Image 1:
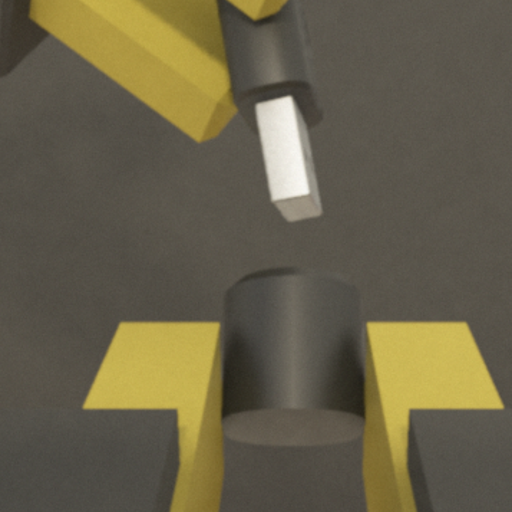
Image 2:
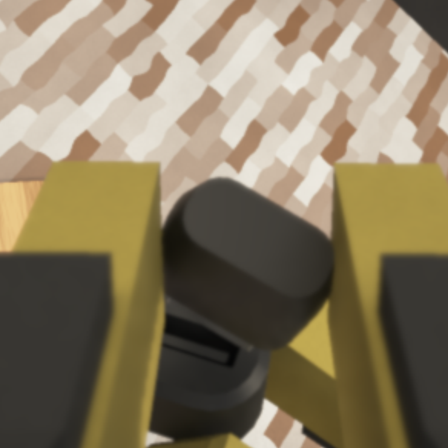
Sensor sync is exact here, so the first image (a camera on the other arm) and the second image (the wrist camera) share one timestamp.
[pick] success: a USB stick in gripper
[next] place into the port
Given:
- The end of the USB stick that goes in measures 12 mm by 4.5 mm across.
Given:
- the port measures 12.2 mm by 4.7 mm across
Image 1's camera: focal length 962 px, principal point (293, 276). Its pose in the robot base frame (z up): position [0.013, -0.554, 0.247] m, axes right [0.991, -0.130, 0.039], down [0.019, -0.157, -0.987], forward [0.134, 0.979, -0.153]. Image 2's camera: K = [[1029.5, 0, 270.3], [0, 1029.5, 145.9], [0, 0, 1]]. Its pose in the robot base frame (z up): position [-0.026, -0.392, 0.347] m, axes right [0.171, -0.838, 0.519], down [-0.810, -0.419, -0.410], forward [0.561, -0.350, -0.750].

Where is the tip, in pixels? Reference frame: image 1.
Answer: (298, 209)
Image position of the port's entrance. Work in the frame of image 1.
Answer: (298, 293)
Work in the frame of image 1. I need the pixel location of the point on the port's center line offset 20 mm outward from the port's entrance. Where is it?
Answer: (297, 142)
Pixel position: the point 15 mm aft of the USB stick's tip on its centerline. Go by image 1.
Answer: (276, 90)
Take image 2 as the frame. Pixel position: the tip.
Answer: (216, 312)
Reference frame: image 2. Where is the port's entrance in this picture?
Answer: (195, 339)
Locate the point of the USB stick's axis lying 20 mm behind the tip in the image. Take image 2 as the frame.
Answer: (240, 269)
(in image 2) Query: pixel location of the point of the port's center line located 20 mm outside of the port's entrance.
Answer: (195, 266)
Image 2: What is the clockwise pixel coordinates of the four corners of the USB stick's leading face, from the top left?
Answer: (184, 273), (265, 321), (248, 352), (166, 303)
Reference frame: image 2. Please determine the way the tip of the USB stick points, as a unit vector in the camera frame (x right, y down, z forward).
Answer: [-0.18, 0.38, 0.91]
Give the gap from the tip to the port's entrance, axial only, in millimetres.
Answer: 10
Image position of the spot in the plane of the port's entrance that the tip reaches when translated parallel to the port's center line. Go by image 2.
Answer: (214, 345)
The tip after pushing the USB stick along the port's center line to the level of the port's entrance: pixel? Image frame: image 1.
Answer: (298, 285)
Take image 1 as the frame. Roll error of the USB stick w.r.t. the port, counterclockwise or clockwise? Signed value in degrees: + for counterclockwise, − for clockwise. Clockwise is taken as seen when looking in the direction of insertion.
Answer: -9
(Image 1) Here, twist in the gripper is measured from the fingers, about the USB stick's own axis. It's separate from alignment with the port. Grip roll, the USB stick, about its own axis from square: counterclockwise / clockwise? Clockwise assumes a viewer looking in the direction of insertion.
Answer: clockwise
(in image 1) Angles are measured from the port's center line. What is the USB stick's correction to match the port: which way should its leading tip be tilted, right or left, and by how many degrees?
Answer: Left, 10 degrees
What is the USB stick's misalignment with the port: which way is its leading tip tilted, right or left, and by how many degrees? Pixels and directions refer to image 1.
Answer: Right, 10 degrees
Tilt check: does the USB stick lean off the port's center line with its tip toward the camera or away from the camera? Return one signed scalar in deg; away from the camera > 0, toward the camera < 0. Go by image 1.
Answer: 11
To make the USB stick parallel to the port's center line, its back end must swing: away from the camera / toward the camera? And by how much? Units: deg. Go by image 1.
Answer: 11° away
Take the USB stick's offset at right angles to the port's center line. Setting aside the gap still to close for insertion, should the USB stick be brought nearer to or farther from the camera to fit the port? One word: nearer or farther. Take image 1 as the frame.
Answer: farther
